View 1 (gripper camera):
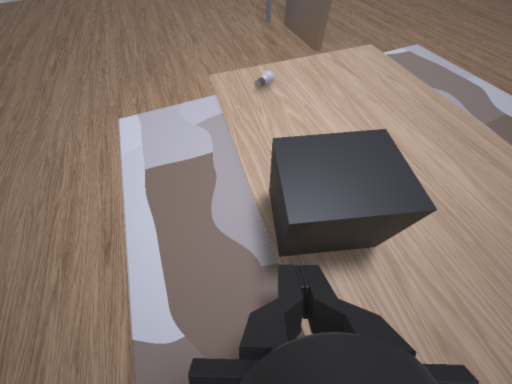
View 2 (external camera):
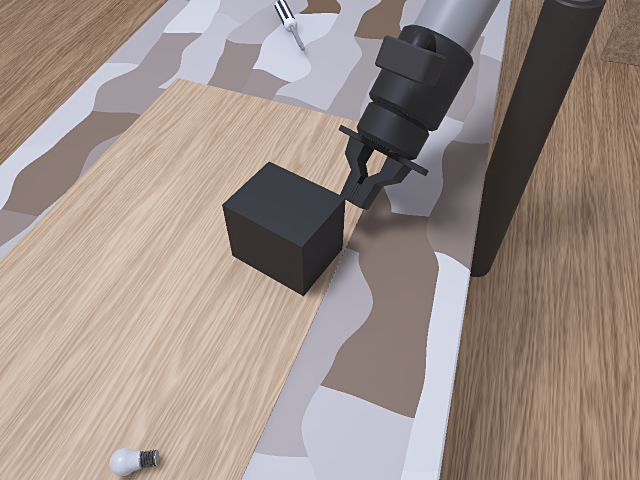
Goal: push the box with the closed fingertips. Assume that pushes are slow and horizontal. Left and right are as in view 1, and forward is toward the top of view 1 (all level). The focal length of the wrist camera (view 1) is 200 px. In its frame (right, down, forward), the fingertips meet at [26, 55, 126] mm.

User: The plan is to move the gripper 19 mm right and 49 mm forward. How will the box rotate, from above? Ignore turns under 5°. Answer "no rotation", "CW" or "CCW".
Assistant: CW

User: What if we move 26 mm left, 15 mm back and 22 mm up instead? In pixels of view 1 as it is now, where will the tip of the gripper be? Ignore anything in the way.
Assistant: [255, 304]

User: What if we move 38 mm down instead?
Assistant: [290, 287]

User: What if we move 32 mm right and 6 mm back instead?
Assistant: [351, 290]
